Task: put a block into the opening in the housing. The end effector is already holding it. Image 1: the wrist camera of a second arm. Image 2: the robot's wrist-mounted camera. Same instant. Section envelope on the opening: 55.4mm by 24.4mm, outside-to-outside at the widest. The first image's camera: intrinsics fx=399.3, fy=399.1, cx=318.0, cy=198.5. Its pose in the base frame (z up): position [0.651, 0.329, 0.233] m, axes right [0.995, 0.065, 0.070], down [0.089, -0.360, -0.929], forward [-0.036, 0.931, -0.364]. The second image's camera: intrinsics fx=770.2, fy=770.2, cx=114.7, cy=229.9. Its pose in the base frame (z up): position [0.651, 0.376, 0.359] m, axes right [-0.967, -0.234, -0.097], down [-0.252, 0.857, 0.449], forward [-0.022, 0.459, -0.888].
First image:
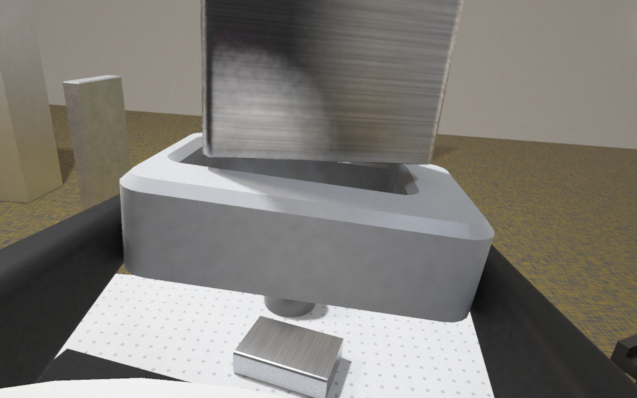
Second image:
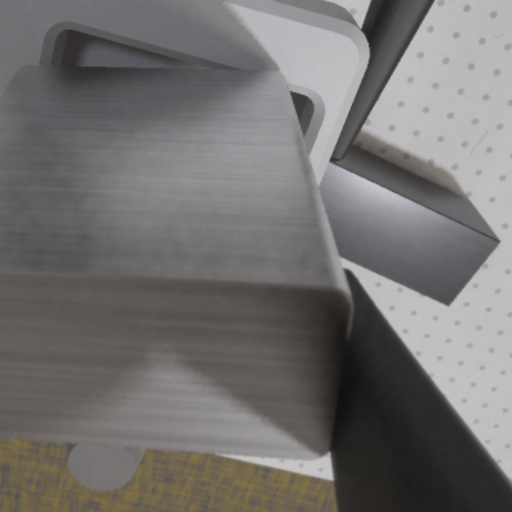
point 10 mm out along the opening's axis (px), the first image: [302, 122]
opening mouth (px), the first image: [297, 161]
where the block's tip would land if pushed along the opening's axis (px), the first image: [314, 163]
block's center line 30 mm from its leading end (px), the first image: [327, 20]
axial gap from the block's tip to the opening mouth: 3.9 mm
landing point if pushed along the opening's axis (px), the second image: [150, 117]
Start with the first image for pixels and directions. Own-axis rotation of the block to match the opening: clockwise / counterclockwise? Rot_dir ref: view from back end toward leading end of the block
clockwise
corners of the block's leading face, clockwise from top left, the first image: [209, 133], [400, 142], [435, 165], [201, 157]
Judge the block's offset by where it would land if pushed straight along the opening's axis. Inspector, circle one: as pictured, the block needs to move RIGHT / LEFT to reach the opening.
Left
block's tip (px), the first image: [316, 148]
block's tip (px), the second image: [148, 123]
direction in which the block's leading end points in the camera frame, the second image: [0.11, -0.45, 0.89]
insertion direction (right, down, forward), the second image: [0.15, -0.44, 0.89]
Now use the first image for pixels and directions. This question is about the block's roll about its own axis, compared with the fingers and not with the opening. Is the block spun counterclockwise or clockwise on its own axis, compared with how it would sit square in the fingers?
counterclockwise
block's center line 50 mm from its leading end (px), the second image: [122, 232]
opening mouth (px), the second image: [171, 120]
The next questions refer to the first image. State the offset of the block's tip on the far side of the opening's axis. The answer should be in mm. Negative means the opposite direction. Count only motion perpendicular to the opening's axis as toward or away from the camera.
+0.4
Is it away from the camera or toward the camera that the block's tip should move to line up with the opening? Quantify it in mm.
toward, 0.4 mm
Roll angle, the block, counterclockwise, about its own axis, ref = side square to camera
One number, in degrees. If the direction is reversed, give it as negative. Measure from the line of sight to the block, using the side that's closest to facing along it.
+11
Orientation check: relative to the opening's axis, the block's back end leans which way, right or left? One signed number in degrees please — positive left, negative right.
+2
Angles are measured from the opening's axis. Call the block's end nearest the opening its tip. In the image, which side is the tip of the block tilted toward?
Right
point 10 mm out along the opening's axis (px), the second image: [166, 135]
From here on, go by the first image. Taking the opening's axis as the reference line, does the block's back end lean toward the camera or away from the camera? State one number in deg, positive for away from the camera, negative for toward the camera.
0
